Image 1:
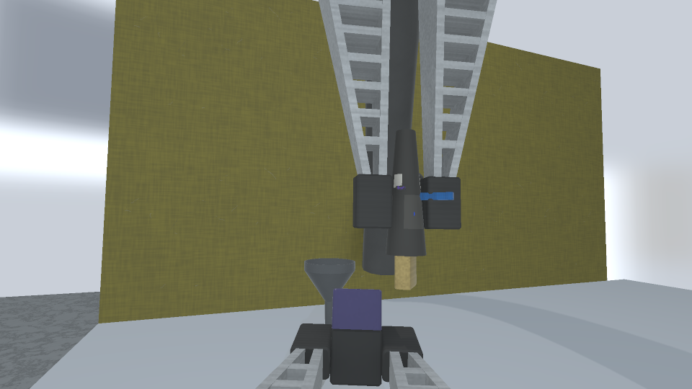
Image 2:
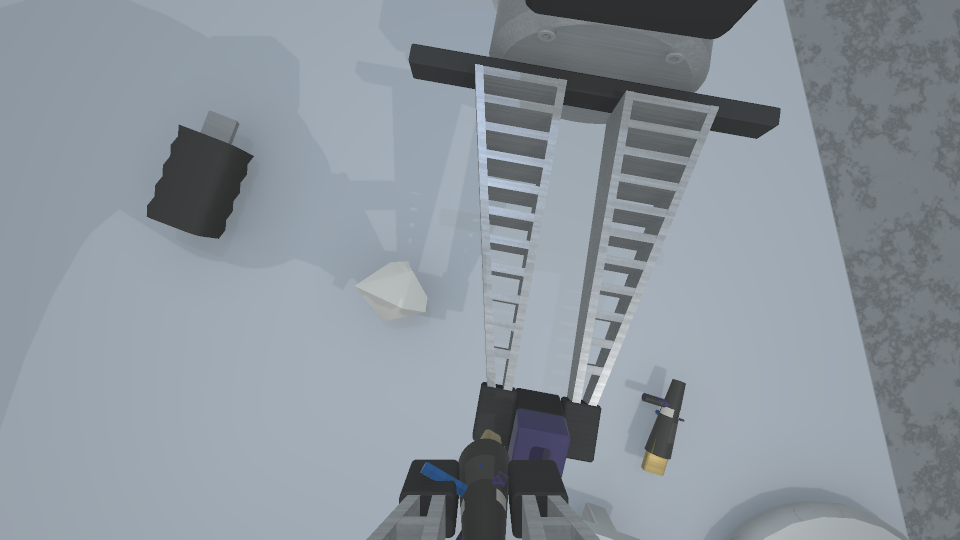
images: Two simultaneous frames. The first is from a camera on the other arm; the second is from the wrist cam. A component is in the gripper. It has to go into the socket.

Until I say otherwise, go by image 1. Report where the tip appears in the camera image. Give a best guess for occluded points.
(405, 286)
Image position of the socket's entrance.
(357, 289)
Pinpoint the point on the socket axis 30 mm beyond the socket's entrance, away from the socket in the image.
(359, 193)
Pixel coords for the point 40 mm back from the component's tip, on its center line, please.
(405, 152)
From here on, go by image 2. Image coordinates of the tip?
(483, 449)
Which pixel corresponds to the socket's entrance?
(537, 466)
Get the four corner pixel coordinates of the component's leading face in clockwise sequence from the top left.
(486, 428), (501, 437), (481, 470), (466, 461)
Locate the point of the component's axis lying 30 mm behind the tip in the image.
(483, 512)
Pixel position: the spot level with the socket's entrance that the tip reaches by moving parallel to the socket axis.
(484, 447)
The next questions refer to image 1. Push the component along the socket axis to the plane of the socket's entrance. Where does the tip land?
(405, 290)
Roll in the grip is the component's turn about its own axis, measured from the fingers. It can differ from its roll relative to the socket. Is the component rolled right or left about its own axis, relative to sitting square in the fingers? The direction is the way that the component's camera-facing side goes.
left
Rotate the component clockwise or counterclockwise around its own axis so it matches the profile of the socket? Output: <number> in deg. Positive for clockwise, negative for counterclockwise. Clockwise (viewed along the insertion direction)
-20
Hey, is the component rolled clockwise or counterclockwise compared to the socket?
clockwise
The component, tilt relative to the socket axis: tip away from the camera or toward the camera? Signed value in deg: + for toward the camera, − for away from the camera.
-10
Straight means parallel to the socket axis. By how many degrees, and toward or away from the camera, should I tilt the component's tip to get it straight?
10 degrees, toward the camera.
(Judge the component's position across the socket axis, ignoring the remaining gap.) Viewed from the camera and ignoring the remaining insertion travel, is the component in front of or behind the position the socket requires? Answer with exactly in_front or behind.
in_front
